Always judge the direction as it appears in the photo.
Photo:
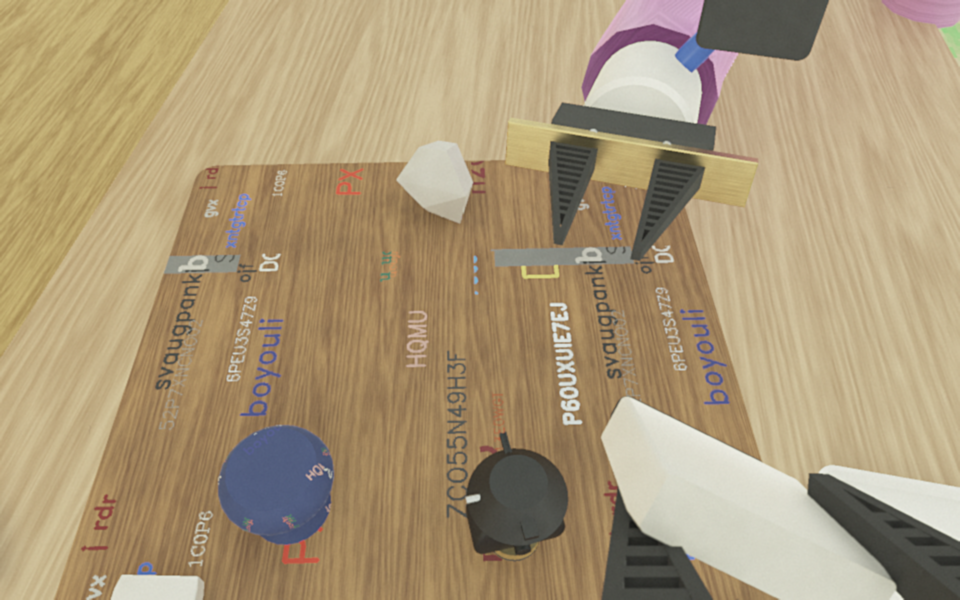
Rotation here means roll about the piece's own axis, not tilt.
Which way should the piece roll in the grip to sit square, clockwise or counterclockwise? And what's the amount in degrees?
counterclockwise, 26°
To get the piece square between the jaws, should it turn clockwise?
no
